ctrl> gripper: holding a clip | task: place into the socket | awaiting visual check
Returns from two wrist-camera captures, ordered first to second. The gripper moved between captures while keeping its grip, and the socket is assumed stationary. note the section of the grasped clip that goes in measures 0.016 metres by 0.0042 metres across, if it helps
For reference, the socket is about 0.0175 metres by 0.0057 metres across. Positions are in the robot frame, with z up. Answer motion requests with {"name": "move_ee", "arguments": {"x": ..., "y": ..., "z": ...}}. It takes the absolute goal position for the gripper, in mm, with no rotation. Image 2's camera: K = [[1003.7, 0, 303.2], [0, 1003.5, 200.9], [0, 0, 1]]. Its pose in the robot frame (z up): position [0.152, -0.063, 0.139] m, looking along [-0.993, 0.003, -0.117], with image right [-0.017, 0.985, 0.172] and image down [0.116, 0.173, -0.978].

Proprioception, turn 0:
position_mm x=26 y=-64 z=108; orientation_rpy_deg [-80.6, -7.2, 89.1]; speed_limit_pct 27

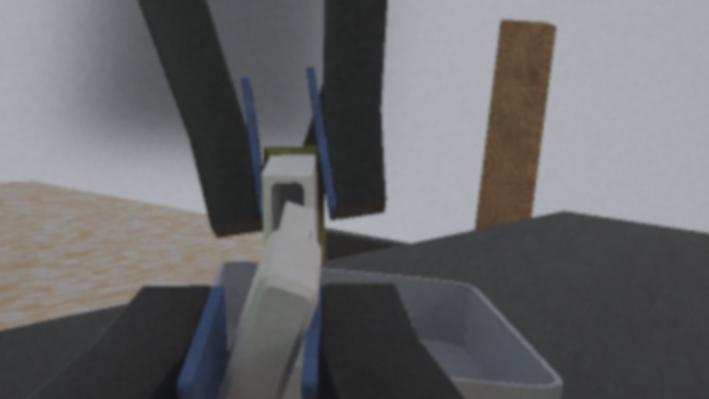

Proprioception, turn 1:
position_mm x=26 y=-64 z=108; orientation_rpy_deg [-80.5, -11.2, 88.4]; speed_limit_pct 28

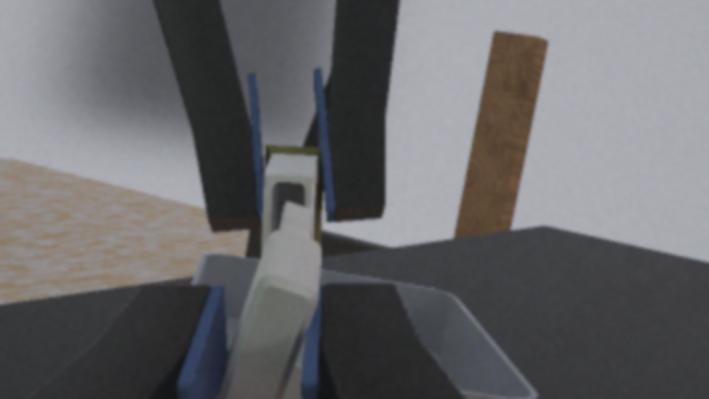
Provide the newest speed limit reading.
28%
